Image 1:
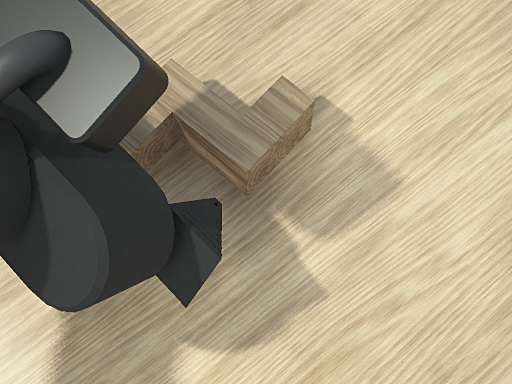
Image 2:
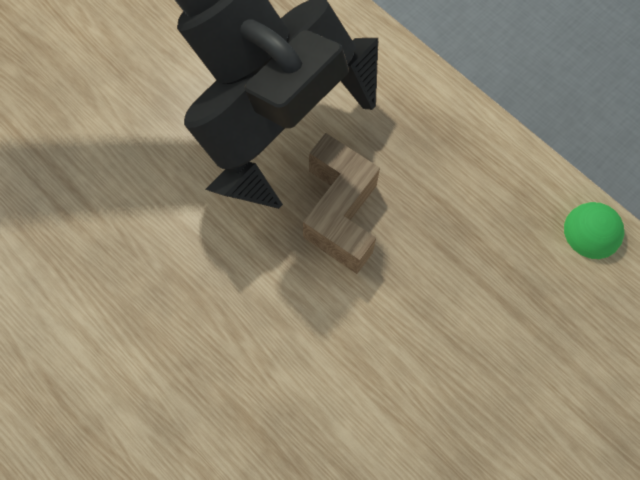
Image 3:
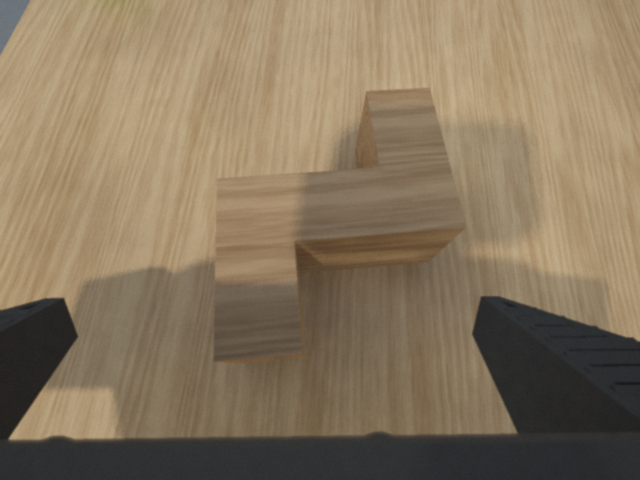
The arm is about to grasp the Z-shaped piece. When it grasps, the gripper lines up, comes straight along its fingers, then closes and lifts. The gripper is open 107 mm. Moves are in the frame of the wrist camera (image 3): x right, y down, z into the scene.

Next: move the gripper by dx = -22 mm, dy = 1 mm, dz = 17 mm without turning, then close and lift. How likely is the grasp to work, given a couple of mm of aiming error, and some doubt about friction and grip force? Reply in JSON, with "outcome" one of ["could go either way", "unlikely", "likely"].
{"outcome": "likely"}

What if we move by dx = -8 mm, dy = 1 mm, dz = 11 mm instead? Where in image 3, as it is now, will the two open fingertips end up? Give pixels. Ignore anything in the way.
(72, 311) and (433, 309)
